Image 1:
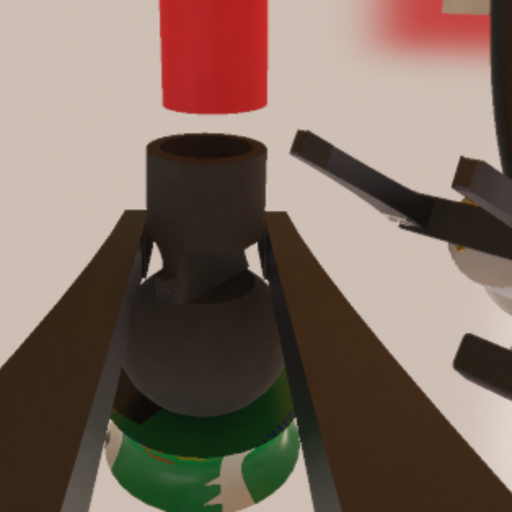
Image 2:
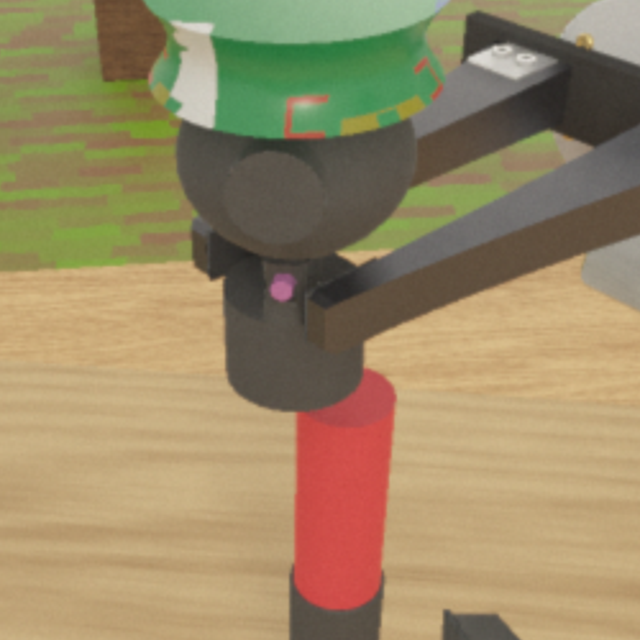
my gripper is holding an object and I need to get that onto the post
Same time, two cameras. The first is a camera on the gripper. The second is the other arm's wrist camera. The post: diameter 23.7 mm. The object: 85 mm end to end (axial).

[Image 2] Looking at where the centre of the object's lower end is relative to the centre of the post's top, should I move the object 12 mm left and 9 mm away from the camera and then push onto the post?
Not yet. That move goes the wrong way. Move the object 12 mm right and 9 mm away from the camera. Then slide it straight on.
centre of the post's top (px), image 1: x=215, y=103
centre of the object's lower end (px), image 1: x=206, y=146
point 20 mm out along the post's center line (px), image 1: x=216, y=187
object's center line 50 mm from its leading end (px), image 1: x=204, y=323
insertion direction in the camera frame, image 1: [-0.01, -0.97, -0.22]
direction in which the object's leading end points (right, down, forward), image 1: [0.02, -0.98, -0.21]
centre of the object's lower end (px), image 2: x=294, y=370
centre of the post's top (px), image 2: x=346, y=395
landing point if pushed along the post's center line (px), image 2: x=294, y=417
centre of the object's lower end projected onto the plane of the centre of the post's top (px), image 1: x=205, y=92

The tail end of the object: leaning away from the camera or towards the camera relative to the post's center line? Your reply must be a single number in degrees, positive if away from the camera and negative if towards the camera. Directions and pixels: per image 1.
-1

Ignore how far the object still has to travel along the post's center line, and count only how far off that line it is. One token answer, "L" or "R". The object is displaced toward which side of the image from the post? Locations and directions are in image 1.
L

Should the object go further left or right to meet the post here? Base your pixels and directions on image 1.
right

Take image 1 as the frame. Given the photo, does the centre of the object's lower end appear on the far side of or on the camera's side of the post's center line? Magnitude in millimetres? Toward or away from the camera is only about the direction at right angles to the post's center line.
far side, 15 mm

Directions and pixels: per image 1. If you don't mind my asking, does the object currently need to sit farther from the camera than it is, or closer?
closer
